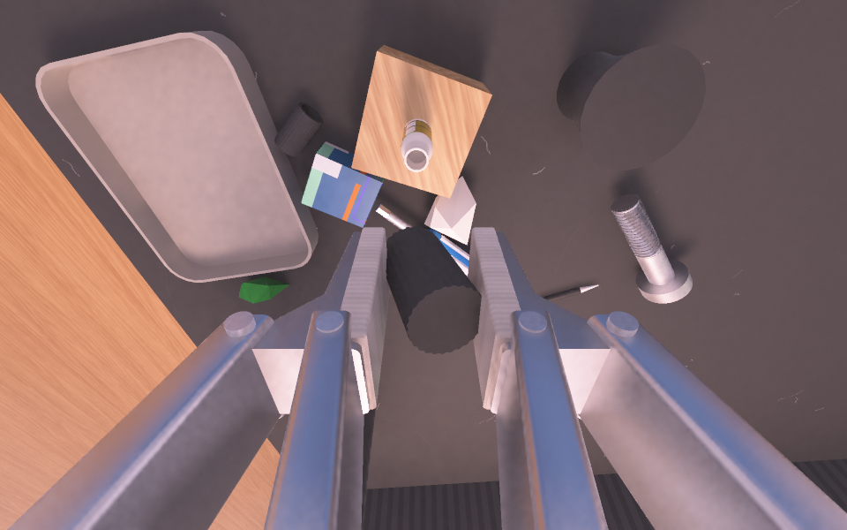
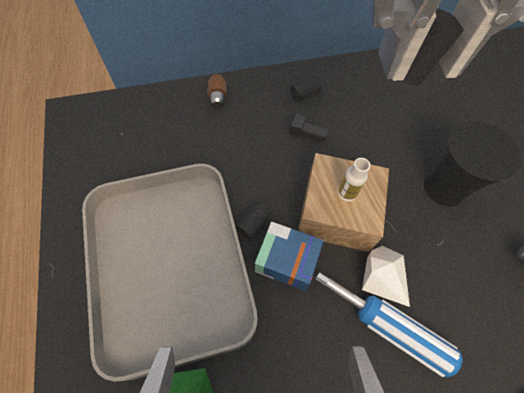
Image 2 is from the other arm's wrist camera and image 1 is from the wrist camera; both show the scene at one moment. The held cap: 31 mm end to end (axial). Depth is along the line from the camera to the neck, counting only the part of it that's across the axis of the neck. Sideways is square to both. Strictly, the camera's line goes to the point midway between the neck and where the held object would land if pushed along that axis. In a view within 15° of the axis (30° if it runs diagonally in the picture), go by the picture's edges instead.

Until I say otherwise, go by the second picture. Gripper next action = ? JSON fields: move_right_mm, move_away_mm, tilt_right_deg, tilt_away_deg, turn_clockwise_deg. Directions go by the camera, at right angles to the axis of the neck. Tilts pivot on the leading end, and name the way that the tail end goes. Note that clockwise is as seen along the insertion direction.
{"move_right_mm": 1.6, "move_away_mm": -2.3, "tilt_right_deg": -10, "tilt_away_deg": -14, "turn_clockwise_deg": 0}
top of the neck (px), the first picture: (416, 160)
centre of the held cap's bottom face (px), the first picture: (411, 255)
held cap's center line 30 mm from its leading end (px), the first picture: (447, 319)
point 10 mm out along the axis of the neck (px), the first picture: (416, 167)
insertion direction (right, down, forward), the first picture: [0.00, -0.59, 0.81]
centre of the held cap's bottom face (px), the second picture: (406, 74)
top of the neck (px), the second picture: (362, 164)
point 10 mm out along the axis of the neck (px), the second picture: (366, 157)
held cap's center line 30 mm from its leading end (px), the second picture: (446, 21)
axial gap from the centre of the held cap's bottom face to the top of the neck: 85 mm
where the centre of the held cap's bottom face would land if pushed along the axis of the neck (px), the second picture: (361, 161)
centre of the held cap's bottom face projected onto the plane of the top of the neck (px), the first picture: (416, 154)
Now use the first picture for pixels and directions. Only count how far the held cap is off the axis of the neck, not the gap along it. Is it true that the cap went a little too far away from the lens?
No
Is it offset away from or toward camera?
Toward
